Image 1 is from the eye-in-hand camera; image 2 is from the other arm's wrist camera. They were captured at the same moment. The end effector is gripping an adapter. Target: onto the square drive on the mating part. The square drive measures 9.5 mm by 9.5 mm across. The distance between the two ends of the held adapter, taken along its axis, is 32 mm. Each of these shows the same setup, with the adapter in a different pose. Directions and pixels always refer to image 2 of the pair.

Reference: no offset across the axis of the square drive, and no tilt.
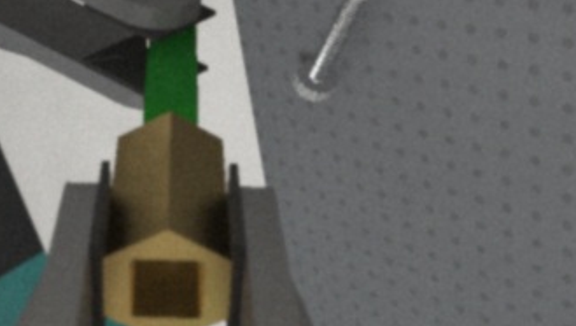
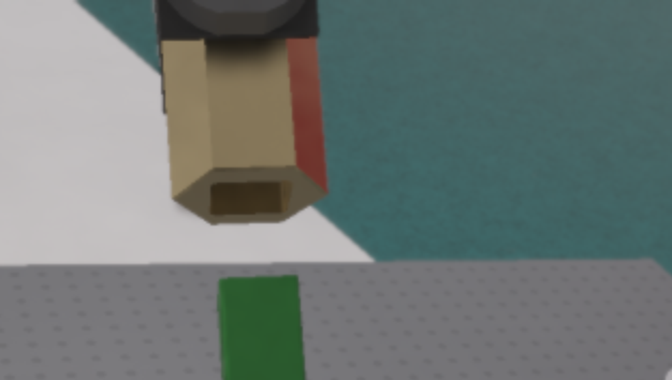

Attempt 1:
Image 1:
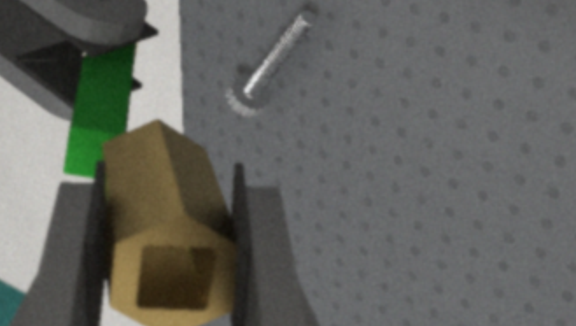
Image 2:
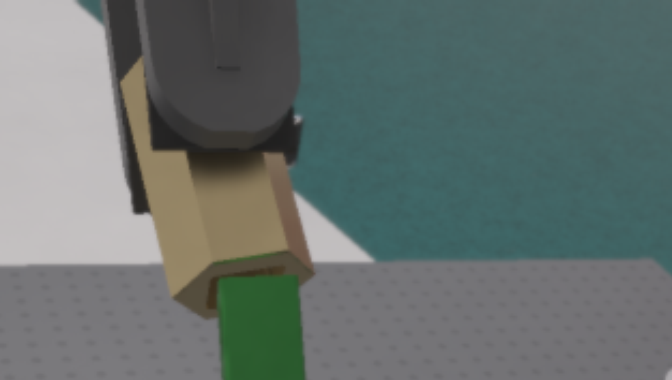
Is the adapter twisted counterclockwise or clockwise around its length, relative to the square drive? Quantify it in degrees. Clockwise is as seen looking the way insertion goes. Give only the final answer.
4° counterclockwise

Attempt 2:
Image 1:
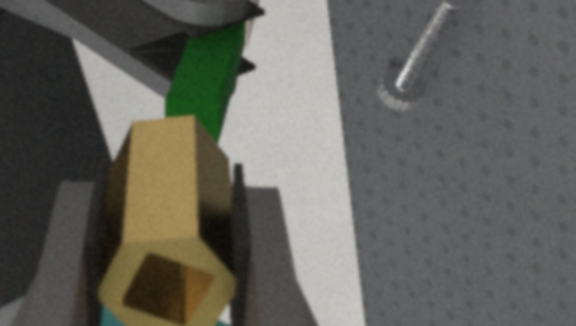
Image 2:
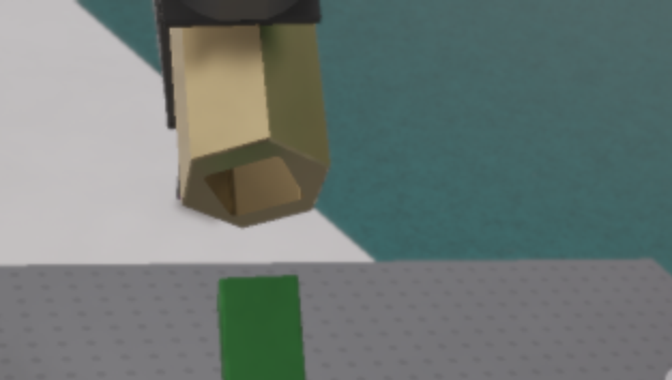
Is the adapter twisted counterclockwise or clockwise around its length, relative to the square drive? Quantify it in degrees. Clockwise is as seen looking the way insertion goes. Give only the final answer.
23° clockwise

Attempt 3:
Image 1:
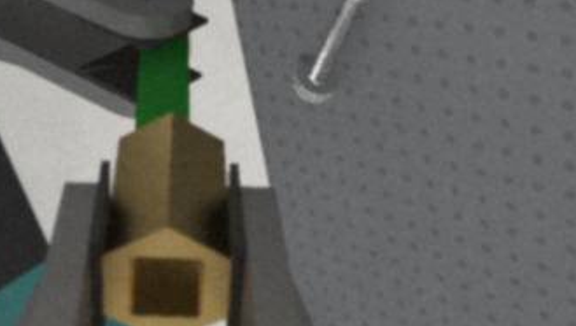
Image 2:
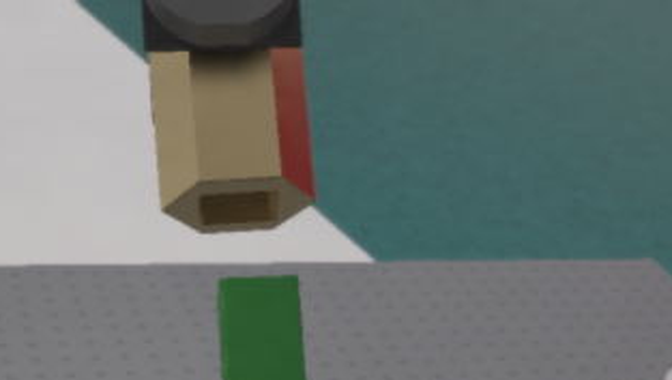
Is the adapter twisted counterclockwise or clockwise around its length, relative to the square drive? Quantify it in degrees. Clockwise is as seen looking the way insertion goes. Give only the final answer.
1° clockwise
